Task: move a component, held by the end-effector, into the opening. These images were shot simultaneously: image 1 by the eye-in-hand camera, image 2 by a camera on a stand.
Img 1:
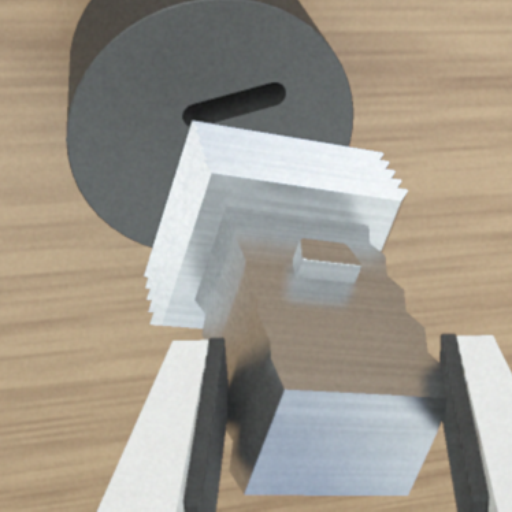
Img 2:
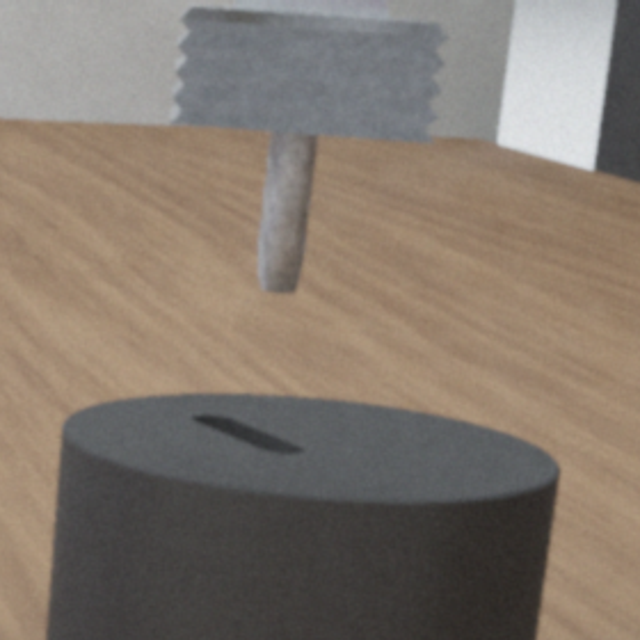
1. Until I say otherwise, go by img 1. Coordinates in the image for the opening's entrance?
(234, 104)
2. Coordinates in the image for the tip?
(244, 156)
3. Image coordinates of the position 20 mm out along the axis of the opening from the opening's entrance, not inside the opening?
(249, 145)
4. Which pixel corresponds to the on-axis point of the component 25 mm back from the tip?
(268, 223)
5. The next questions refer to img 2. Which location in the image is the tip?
(276, 284)
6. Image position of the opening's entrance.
(246, 433)
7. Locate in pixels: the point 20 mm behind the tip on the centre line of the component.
(293, 139)
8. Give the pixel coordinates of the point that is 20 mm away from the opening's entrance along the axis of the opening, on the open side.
(260, 294)
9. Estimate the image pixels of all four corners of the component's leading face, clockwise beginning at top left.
(258, 274), (290, 277), (296, 294), (262, 291)
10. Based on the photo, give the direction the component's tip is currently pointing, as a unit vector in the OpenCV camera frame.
[-0.07, 0.96, 0.29]
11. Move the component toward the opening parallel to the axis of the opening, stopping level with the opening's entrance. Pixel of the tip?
(261, 436)
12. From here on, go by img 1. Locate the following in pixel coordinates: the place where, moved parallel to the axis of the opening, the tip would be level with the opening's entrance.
(229, 111)
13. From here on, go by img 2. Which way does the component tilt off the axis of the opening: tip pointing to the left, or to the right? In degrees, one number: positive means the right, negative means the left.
-1
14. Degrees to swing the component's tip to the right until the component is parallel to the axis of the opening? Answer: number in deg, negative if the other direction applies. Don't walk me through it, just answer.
+1
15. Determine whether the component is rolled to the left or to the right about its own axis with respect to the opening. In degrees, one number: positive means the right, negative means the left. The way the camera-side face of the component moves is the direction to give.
-29
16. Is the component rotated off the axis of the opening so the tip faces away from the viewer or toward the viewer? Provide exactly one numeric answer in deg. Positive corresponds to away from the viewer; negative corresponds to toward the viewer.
-1
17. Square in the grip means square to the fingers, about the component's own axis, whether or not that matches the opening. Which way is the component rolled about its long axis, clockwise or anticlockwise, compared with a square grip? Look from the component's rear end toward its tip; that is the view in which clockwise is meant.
Clockwise
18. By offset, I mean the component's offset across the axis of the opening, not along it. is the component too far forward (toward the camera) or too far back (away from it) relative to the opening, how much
too far forward, 0.8 mm
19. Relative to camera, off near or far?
Near
